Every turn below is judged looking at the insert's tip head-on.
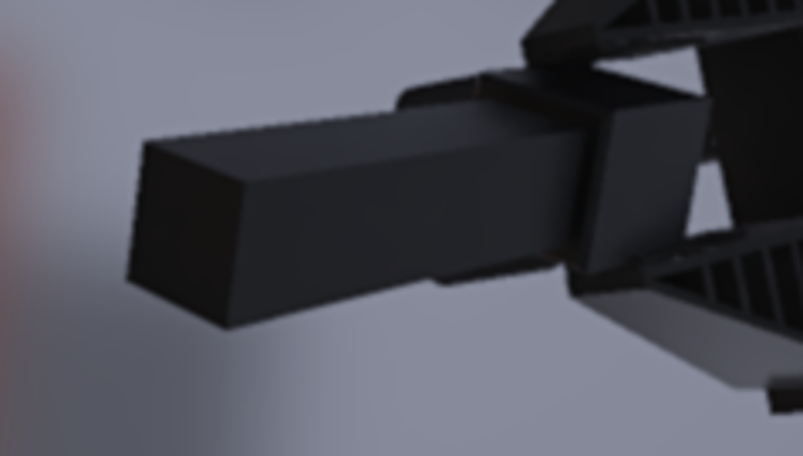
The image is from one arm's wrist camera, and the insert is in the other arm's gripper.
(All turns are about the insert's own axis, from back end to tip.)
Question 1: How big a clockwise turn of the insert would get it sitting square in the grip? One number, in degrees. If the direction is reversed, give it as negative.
-24
